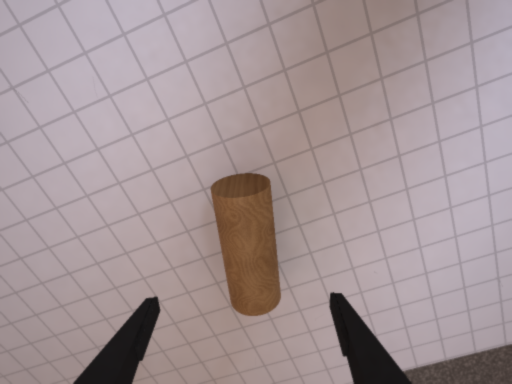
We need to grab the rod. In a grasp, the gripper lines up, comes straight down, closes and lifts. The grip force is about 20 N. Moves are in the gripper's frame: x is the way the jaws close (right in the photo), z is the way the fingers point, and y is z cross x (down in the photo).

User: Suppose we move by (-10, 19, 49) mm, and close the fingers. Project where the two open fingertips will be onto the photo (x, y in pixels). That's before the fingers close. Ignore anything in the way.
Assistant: (168, 271) and (296, 268)

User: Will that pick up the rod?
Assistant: No.
